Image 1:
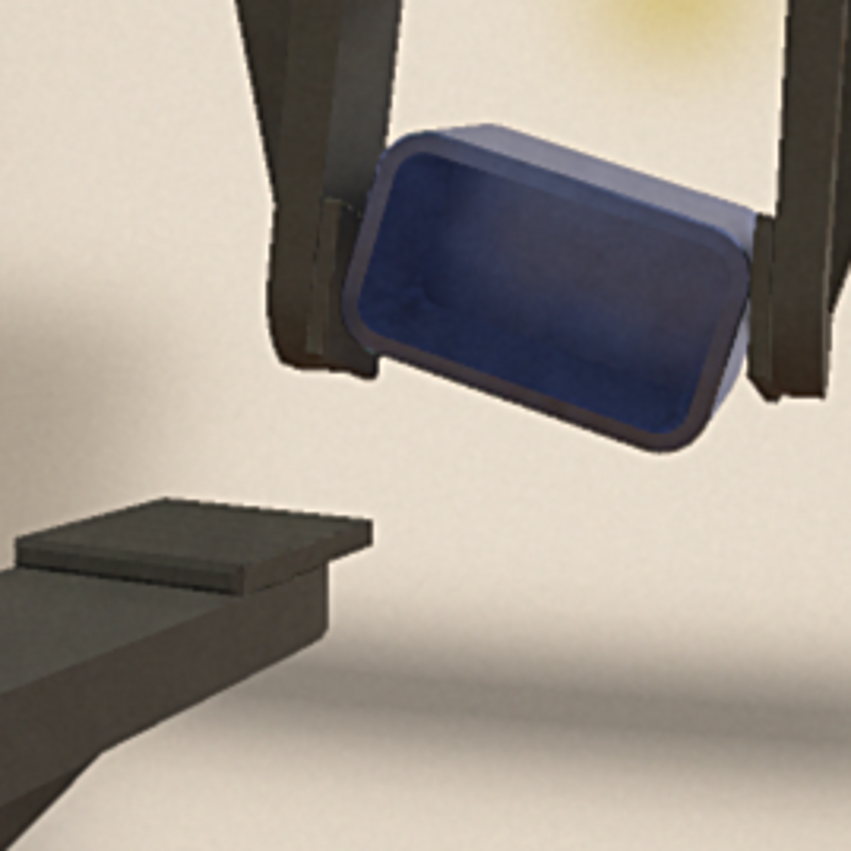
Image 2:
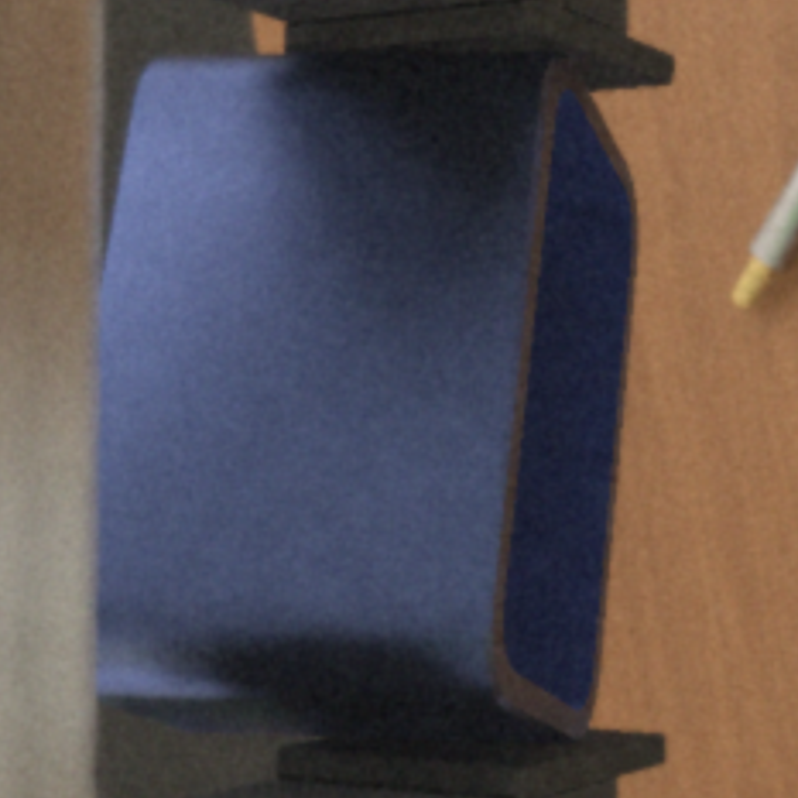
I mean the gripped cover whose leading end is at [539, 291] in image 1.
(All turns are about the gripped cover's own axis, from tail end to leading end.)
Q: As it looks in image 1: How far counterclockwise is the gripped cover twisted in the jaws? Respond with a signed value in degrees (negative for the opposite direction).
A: -17
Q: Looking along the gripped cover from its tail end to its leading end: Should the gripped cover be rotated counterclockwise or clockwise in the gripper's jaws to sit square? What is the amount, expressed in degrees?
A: 17° clockwise
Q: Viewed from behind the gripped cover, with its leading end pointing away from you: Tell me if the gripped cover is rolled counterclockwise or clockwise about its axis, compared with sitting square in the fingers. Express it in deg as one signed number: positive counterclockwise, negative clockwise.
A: 17
